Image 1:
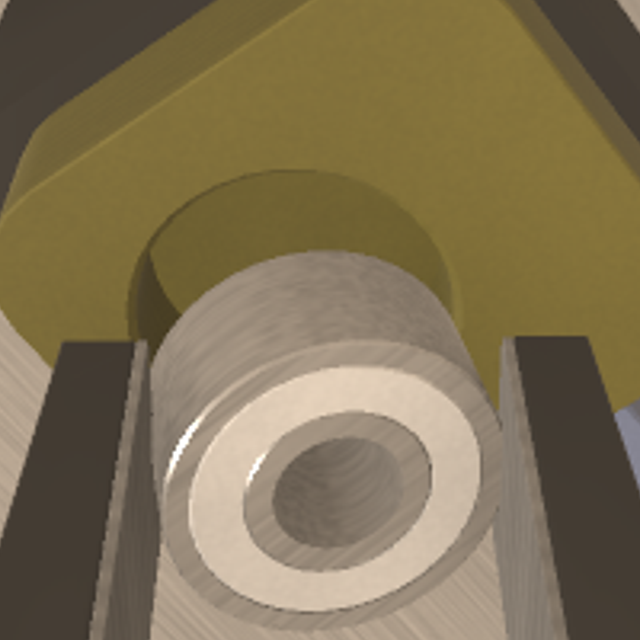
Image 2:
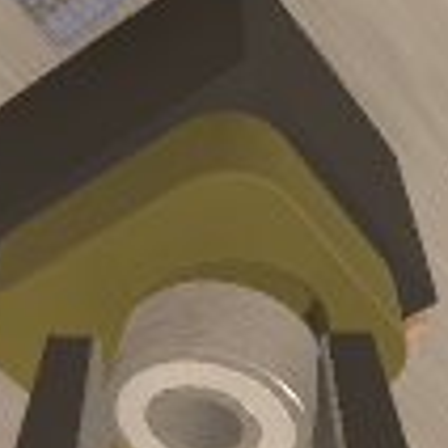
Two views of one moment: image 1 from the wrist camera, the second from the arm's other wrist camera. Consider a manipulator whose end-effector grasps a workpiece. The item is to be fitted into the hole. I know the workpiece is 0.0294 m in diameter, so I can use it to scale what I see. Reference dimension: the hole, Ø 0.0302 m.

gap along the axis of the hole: 7 mm
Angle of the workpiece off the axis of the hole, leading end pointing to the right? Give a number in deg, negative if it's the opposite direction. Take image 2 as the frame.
11
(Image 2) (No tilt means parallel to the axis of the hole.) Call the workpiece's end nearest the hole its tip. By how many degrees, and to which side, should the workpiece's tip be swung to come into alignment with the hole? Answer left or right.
11 degrees, left
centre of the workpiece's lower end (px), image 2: (221, 358)
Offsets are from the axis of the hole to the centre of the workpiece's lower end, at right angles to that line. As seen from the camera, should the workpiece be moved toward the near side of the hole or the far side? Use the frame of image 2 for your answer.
far
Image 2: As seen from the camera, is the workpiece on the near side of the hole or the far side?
near
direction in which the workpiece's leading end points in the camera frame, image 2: [0.20, -0.48, 0.86]
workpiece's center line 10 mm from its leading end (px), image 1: (329, 464)
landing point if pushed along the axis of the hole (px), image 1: (306, 345)
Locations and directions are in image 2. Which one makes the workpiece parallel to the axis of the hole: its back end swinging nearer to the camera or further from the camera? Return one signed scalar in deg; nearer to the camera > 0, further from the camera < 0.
0
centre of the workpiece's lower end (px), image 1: (306, 391)
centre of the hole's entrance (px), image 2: (228, 340)
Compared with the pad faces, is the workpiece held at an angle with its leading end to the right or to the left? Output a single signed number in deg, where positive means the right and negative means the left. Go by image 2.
12
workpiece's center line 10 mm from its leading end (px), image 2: (208, 407)
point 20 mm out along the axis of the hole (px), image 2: (230, 438)
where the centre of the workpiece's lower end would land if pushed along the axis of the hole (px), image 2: (221, 325)
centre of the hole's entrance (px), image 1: (294, 317)
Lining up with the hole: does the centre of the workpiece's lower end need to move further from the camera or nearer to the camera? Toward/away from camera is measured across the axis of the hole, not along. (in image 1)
nearer
